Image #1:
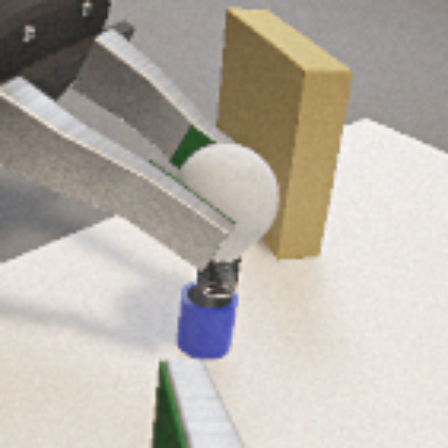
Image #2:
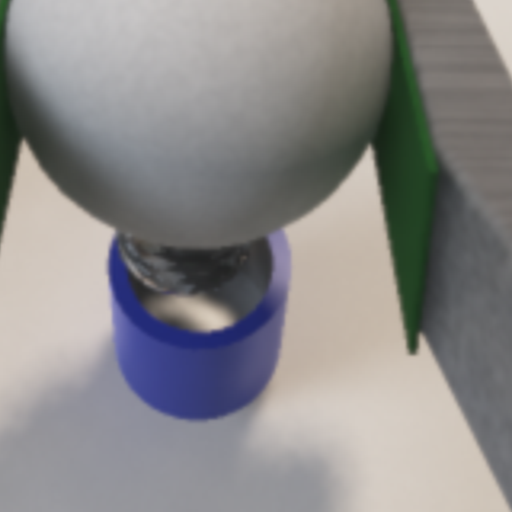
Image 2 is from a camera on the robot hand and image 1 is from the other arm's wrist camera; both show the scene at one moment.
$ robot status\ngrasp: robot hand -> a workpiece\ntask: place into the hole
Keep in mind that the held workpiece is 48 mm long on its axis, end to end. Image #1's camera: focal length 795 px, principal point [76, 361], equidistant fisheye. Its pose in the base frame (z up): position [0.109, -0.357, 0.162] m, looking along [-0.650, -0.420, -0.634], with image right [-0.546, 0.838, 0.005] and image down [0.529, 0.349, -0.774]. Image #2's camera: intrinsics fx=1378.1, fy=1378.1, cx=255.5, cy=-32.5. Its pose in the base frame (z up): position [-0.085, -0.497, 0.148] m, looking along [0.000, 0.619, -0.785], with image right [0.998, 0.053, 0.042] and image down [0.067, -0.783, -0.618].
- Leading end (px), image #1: [216, 285]
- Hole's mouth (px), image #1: [209, 295]
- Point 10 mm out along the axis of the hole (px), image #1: [213, 269]
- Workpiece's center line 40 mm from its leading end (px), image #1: [228, 173]
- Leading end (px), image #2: [185, 234]
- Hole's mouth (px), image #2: [200, 261]
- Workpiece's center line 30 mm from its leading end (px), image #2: [198, 67]
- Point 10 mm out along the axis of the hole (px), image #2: [201, 214]
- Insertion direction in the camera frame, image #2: [-0.04, 0.62, 0.79]
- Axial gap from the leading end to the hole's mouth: 3 mm
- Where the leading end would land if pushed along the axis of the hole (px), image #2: [185, 249]
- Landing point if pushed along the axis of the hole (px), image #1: [215, 294]

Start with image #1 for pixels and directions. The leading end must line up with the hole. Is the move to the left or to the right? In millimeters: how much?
Left, 2 mm

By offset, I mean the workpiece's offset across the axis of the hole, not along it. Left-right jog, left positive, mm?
2 mm

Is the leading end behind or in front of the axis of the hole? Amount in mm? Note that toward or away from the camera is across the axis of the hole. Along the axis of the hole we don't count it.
Behind, 1 mm

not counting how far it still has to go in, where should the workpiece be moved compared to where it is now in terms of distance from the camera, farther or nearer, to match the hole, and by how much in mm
nearer, 1 mm

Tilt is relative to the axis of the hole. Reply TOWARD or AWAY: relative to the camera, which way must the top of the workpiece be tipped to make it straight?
AWAY

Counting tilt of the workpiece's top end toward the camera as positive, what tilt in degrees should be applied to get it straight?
-2°

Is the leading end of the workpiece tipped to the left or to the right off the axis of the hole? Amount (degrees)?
Right, 1 deg

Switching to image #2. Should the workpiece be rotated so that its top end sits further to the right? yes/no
no

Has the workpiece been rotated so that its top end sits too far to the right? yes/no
yes
